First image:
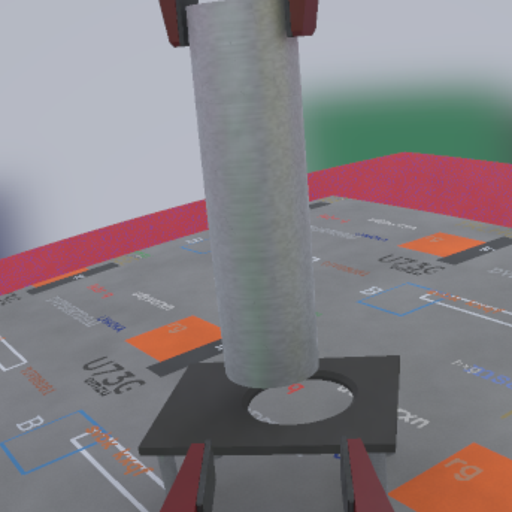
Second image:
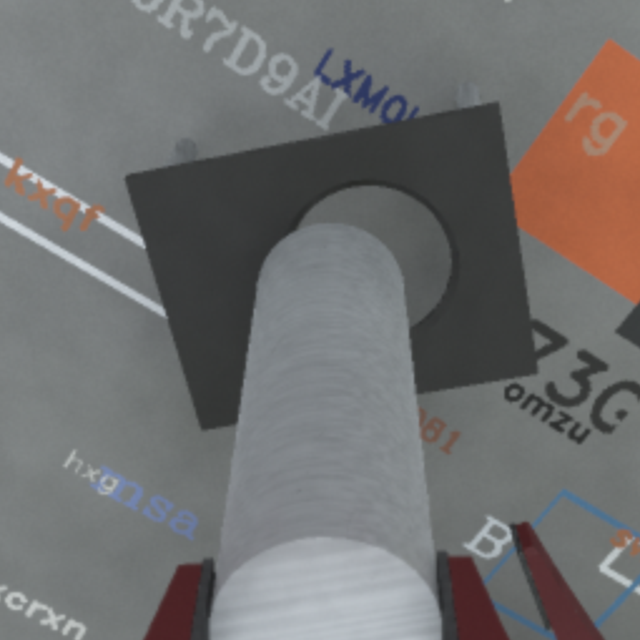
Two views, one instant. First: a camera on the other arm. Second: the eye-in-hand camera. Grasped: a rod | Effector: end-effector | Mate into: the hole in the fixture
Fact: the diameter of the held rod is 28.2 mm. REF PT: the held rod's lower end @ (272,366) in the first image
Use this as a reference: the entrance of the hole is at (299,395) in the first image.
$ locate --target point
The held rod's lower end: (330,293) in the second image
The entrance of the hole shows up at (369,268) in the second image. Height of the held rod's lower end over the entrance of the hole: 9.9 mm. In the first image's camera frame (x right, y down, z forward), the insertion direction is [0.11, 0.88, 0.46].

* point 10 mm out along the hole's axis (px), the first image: (296,365)
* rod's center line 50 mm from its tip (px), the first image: (257,203)
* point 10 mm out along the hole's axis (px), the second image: (368,287)
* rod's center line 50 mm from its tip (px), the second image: (329,416)
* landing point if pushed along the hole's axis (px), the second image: (333,274)
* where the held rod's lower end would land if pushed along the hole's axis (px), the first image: (276,395)
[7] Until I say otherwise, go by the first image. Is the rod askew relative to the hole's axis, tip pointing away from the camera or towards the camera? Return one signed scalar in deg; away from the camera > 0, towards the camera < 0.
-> 1
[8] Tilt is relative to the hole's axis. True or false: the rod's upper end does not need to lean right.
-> true
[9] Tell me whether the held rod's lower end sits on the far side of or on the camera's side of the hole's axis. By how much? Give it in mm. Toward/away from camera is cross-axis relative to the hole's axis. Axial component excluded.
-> far side, 2 mm
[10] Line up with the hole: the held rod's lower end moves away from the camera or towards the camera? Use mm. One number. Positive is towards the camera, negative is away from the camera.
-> 2
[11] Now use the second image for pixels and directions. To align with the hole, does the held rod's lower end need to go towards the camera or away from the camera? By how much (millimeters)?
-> towards, 2 mm
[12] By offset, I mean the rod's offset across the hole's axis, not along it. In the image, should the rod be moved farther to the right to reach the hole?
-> Yes
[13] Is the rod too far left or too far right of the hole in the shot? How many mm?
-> Left, 7 mm
